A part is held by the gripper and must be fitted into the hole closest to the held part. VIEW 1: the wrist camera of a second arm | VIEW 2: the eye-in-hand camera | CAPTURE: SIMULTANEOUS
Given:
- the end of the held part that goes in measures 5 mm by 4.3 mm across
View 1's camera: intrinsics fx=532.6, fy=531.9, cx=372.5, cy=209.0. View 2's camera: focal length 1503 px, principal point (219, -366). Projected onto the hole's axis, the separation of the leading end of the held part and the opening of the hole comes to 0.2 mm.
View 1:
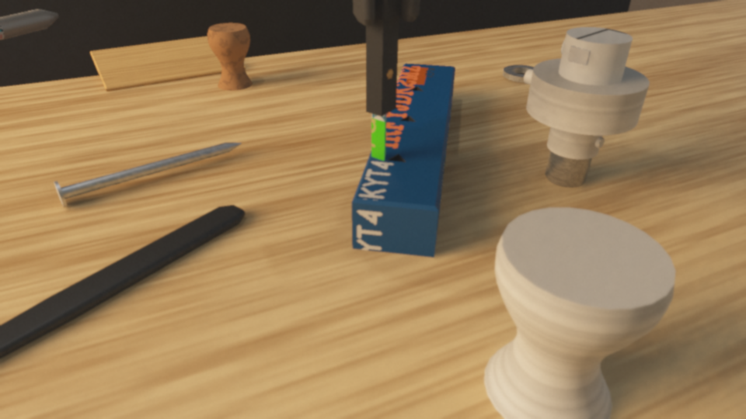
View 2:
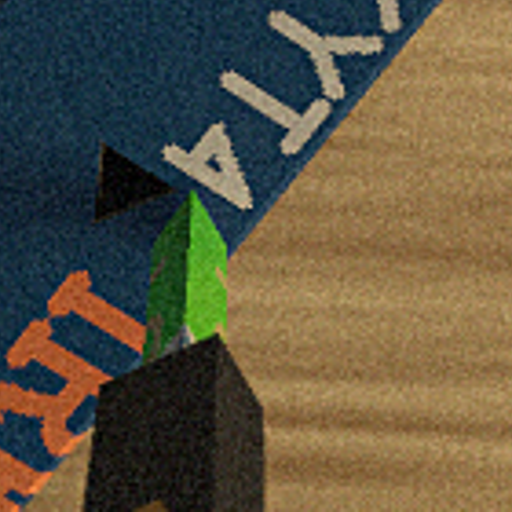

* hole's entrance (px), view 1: (397, 158)
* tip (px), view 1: (380, 157)
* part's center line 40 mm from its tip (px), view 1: (382, 28)
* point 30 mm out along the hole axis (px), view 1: (400, 65)
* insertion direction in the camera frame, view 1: [-0.01, 0.84, 0.55]
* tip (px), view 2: (191, 225)
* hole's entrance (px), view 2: (124, 185)
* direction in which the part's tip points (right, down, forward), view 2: [0.02, -0.23, 0.97]
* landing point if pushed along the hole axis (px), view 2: (191, 223)
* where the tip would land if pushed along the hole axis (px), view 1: (380, 157)
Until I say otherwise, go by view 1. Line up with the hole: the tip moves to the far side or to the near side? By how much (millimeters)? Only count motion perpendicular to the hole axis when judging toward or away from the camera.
near side, 0.4 mm
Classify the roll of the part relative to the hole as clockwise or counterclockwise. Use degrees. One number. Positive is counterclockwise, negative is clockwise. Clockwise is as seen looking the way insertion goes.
-27
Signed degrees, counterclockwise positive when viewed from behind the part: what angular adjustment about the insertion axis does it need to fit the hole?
+27
